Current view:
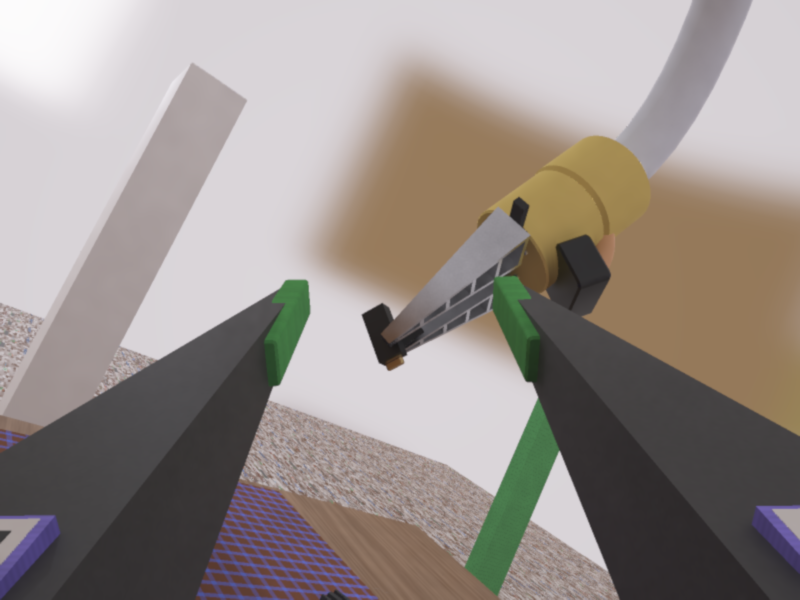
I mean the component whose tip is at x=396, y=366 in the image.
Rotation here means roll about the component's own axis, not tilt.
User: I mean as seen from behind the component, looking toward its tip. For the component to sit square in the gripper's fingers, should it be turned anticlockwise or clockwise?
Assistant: Anticlockwise
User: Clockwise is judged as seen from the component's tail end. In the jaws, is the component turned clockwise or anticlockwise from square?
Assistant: Clockwise
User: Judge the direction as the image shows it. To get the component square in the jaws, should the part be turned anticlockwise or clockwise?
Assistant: Clockwise
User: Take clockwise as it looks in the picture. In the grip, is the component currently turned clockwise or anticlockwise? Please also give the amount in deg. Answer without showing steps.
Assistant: Anticlockwise, 24°
